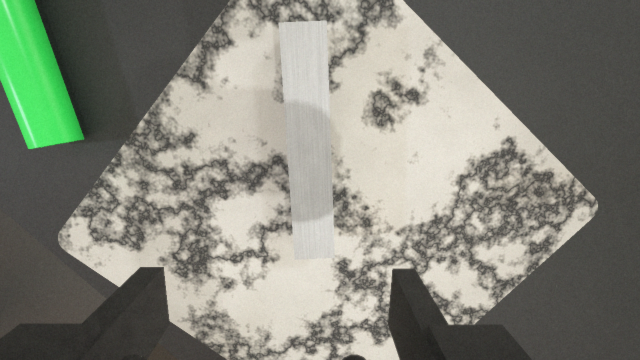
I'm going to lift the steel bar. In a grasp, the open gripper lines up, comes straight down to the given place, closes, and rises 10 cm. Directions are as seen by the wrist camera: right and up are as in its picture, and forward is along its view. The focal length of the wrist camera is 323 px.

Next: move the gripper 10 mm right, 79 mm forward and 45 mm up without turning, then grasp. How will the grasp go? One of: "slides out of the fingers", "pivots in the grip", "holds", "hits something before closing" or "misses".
holds
